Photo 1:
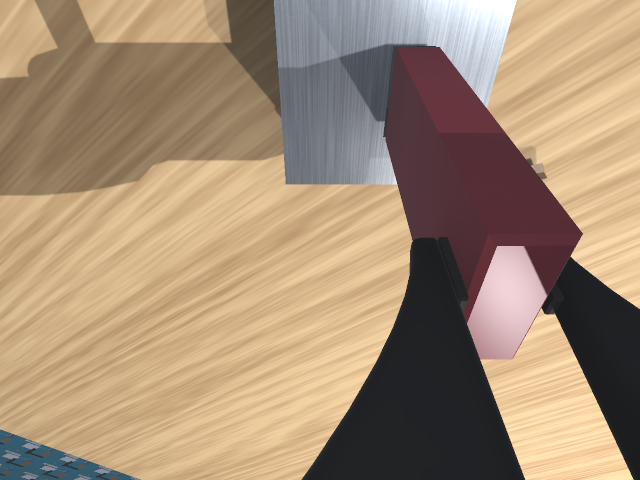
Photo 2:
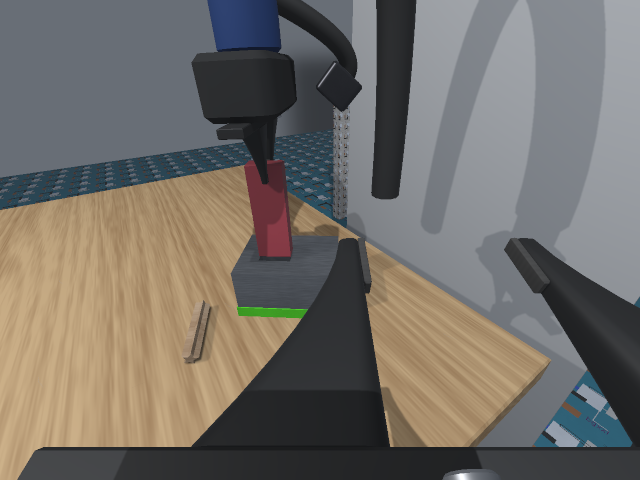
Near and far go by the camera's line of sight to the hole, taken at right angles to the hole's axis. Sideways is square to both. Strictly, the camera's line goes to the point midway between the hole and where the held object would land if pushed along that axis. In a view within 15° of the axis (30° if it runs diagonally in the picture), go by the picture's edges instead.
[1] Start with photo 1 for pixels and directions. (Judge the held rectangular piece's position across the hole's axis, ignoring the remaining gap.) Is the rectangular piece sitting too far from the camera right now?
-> No
